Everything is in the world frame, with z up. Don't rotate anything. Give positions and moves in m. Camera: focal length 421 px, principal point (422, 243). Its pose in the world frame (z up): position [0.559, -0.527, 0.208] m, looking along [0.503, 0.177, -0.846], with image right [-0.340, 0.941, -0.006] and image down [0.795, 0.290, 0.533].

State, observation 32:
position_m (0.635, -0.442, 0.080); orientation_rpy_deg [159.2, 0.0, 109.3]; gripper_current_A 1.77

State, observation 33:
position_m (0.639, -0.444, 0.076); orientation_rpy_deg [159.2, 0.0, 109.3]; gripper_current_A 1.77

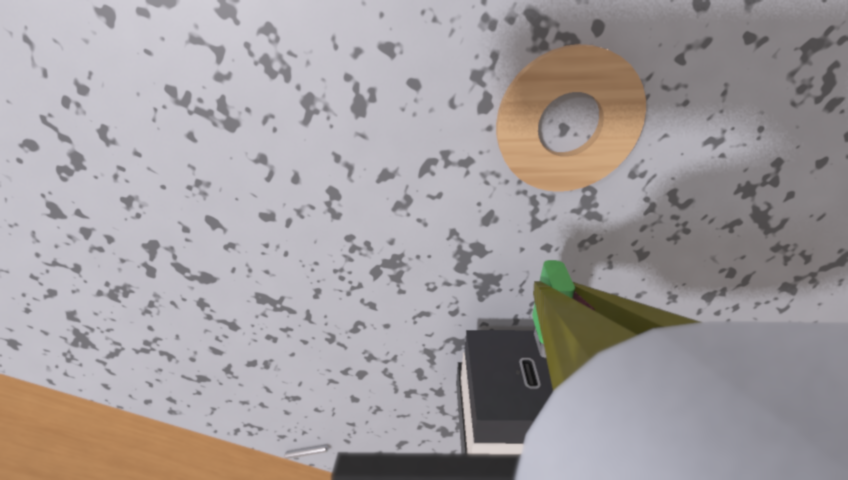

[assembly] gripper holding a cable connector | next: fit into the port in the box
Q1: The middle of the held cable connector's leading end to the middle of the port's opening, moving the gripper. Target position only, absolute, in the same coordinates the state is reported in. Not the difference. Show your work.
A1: Now at (0.639, -0.444, 0.076)
Move by (0.016, 0.002, 0.002)
x: 0.639 + 0.016 = 0.655
y: -0.444 + 0.002 = -0.442
z: 0.076 + 0.002 = 0.078
=> (0.655, -0.442, 0.078)

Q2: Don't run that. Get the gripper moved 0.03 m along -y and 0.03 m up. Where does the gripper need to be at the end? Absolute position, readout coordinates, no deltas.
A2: (0.639, -0.474, 0.106)
